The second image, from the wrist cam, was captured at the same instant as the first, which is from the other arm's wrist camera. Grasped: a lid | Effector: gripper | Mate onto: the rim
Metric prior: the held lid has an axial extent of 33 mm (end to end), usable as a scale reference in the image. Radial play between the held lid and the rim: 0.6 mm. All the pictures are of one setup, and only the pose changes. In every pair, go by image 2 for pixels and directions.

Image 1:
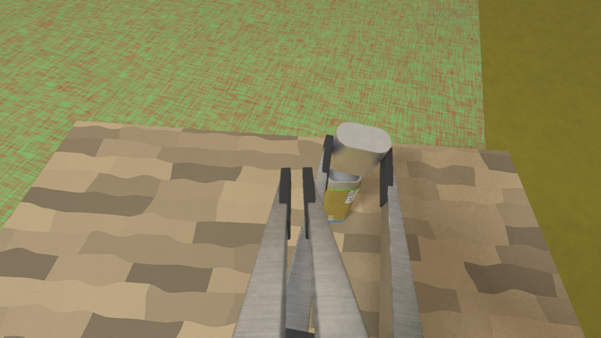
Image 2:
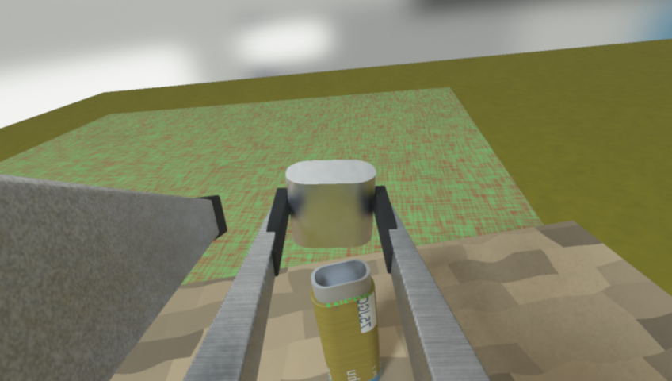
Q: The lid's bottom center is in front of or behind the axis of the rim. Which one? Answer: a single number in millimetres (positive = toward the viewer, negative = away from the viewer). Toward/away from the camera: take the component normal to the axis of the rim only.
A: +11.8

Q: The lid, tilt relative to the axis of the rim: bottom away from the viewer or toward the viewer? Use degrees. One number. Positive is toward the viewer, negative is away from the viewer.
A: 0

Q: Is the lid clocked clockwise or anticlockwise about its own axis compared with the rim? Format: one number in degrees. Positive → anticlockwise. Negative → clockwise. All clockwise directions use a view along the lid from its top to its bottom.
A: -9

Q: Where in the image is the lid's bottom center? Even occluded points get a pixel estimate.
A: [332, 233]

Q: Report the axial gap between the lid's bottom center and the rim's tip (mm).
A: 38.3 mm

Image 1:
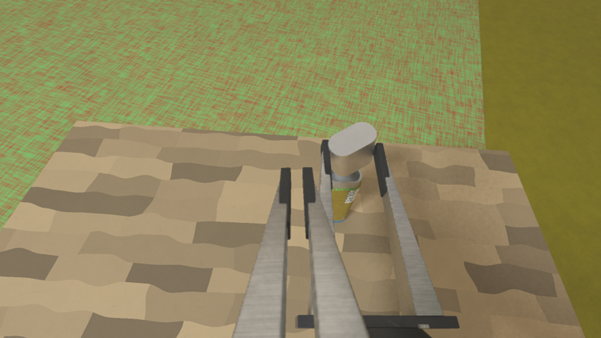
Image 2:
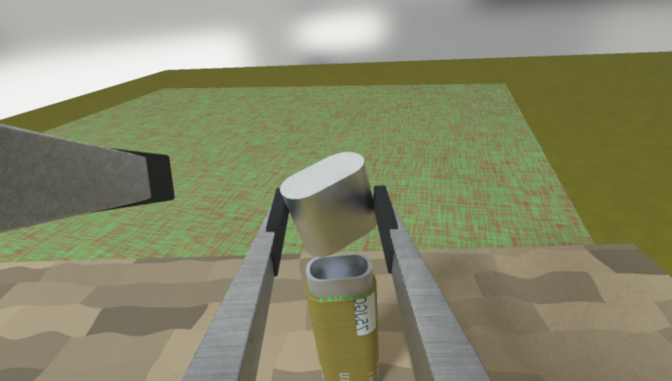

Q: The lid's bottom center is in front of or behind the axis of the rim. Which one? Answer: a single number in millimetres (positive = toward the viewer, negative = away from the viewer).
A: -0.6

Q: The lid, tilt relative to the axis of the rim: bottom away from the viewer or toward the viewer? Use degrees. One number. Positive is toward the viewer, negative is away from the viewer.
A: -2

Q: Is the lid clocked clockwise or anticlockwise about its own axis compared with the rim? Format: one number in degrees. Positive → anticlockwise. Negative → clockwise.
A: +28

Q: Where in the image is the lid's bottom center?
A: [341, 231]

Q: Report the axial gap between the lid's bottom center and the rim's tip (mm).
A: 22.1 mm

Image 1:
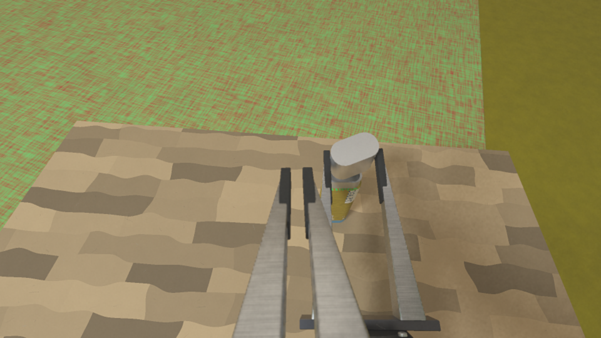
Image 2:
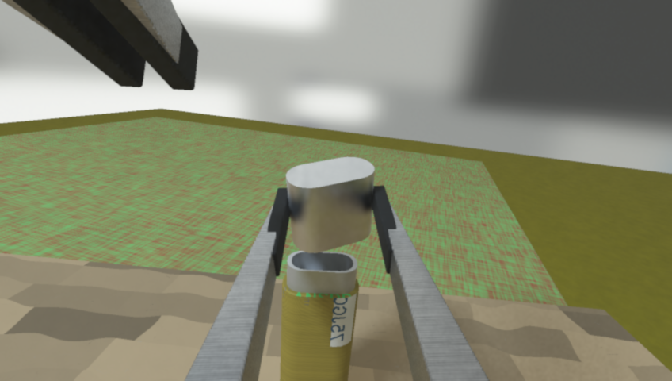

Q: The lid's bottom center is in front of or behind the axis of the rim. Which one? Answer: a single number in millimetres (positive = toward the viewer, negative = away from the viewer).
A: -1.8

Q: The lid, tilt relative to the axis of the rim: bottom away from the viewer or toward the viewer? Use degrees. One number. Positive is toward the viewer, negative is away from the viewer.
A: -11

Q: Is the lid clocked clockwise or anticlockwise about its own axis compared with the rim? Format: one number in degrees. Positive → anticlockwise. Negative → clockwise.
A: +21

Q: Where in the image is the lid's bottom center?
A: [332, 233]

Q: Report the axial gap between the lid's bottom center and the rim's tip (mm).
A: 14.5 mm

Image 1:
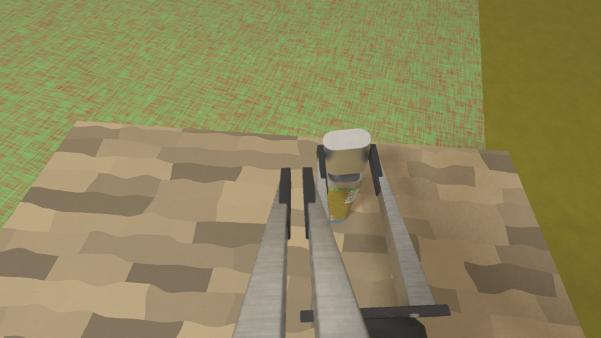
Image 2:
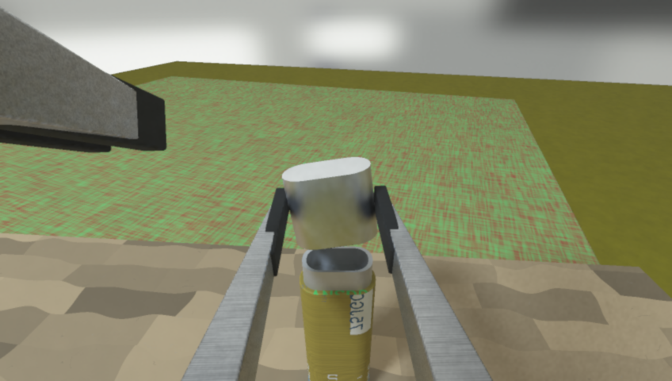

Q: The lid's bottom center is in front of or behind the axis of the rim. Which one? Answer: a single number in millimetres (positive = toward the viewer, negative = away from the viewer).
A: -2.5

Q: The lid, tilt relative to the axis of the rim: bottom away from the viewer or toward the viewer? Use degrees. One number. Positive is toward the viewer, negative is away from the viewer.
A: +7

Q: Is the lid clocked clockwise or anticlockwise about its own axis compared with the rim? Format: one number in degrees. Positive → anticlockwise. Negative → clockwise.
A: +2

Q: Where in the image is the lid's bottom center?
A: [336, 234]

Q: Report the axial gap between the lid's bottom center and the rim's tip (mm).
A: 12.6 mm

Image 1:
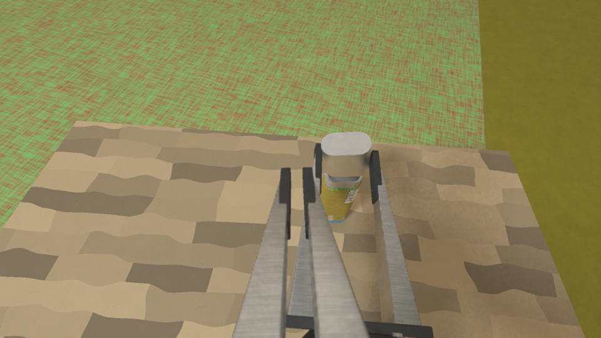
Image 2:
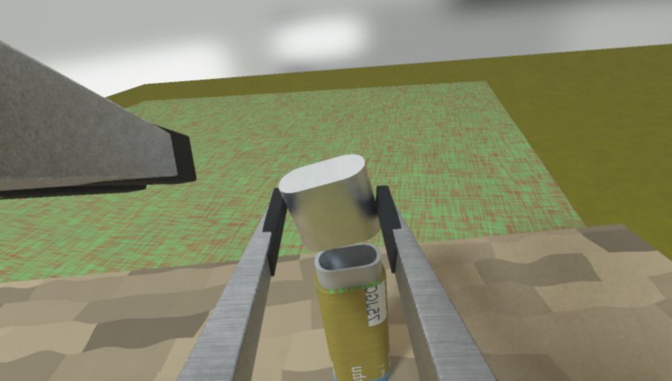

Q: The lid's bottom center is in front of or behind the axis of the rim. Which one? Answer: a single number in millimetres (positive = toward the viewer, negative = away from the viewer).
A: +2.4

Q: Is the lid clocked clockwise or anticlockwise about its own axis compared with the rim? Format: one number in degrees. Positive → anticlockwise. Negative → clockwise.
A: -4

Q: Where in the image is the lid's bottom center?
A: [342, 231]

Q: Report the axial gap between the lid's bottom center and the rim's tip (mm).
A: 18.2 mm

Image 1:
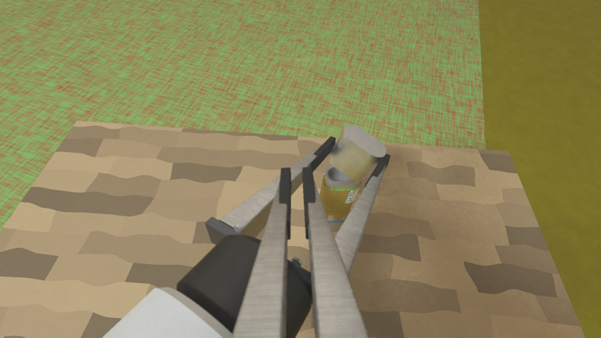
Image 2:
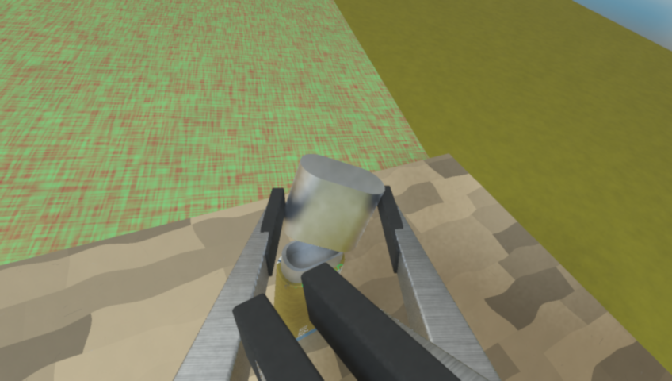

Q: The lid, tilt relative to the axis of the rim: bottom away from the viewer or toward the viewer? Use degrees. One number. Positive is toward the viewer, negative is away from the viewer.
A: +17

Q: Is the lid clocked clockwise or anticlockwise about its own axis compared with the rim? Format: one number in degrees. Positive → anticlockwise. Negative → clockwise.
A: -34

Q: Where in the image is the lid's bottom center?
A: [319, 231]

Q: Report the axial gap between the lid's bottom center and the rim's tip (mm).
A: 15.1 mm
